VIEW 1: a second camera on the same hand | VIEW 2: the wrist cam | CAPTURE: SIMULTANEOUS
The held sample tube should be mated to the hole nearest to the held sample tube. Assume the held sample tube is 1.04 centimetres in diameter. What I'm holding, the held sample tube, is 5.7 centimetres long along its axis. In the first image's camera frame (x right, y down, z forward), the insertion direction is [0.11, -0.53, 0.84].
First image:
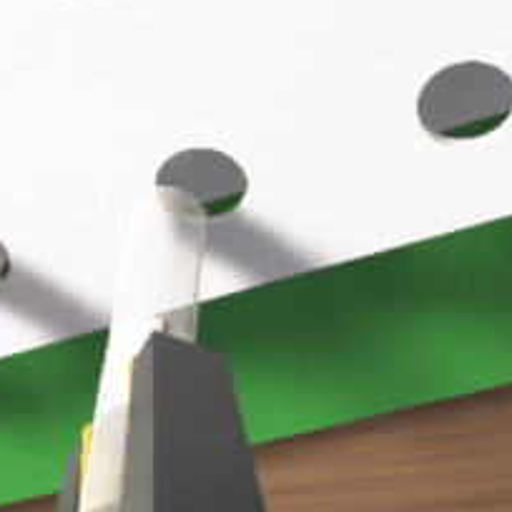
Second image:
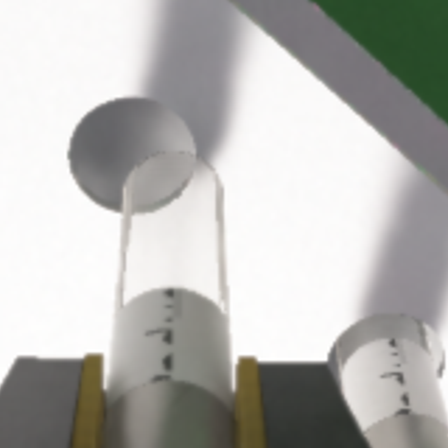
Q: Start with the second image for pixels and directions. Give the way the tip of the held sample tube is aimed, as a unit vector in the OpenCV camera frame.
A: [0.04, -0.54, 0.84]

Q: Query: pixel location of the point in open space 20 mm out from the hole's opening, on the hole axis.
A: (124, 248)

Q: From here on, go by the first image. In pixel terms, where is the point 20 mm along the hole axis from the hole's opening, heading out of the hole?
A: (192, 275)

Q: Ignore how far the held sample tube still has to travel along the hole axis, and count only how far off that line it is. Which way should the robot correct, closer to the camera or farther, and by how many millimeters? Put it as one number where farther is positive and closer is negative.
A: -3 mm

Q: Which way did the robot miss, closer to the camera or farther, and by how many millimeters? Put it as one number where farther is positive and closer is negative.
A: +3 mm

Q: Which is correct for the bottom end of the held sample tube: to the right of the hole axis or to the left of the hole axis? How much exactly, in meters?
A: left, 0.004 m

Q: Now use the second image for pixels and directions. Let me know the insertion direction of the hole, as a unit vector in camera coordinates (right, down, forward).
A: [0.04, -0.54, 0.84]

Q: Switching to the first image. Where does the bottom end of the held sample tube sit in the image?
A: (169, 214)

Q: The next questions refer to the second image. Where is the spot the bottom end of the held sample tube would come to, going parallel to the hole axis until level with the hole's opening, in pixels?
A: (174, 181)

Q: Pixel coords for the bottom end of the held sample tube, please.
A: (173, 193)

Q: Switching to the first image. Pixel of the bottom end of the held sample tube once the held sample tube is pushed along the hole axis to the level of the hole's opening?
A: (170, 202)

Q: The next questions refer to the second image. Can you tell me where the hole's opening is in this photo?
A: (131, 157)

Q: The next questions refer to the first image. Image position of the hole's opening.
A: (201, 187)

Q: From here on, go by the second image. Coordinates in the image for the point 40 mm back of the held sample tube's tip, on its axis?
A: (169, 413)
